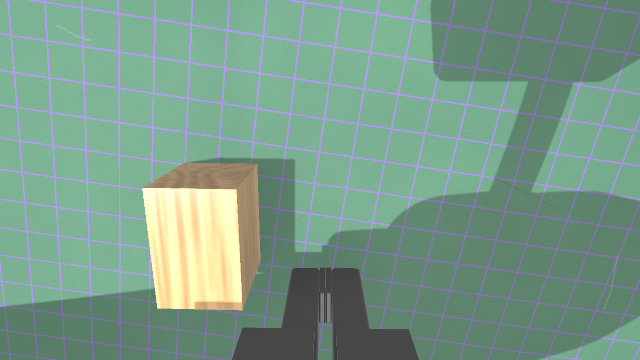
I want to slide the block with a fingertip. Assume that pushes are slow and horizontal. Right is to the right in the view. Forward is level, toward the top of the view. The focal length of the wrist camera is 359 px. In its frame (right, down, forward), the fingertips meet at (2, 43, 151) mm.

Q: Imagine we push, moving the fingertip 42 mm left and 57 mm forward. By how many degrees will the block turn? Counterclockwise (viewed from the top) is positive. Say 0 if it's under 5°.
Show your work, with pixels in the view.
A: The push goes from (325, 281) to (215, 145).
In the view, it goes mostly up.
The center of mass is at (211, 230). Projected to the push's height, it's at (215, 224).
The push's line passes right of the center of mass.
Pushing up, right of the center of mass, turns it counterclockwise.
Answer: 30
